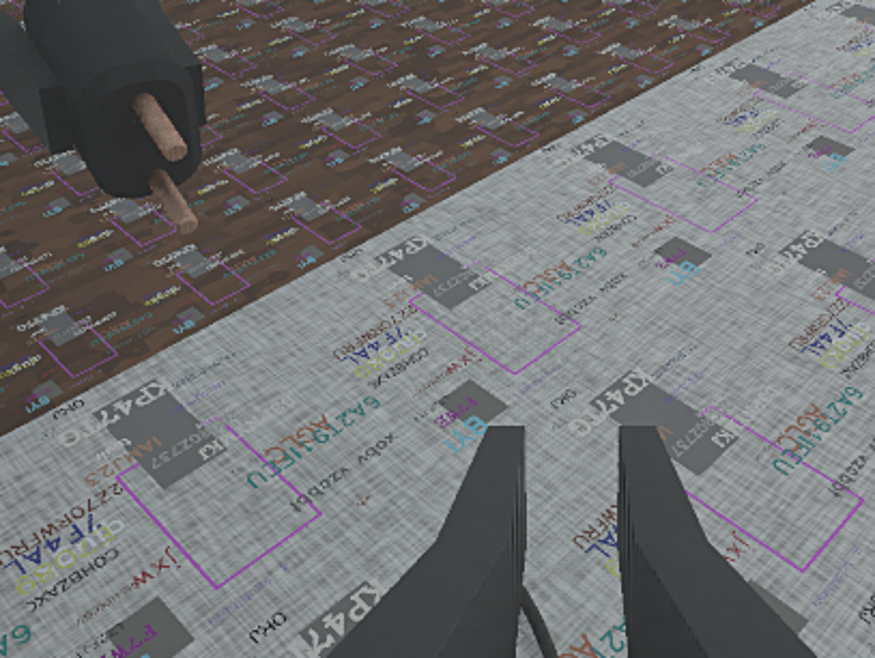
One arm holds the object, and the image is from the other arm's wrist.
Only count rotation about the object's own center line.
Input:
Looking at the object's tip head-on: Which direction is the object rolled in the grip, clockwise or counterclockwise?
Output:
Counterclockwise
